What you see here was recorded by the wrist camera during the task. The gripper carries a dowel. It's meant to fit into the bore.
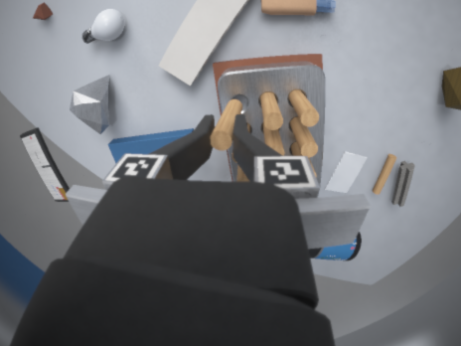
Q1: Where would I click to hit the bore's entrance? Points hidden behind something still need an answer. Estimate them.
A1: (239, 103)
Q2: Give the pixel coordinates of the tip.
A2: (234, 107)
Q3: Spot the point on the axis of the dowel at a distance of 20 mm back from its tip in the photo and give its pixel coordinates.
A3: (229, 118)
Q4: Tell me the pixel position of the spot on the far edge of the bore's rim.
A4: (237, 112)
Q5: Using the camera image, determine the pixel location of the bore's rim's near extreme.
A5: (240, 95)
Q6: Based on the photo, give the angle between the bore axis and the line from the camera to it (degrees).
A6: 19
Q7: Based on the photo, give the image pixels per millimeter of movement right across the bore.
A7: 1.5
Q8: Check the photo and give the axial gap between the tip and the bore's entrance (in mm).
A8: 8
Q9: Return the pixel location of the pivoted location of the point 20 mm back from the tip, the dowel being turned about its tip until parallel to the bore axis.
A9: (232, 118)
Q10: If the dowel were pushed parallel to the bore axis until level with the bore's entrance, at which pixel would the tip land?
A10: (235, 103)
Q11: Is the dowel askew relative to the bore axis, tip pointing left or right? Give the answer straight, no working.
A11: right
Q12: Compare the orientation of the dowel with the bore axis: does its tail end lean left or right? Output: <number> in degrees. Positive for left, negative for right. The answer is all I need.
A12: 4
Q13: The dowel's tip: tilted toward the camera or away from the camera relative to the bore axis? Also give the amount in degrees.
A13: 1° toward
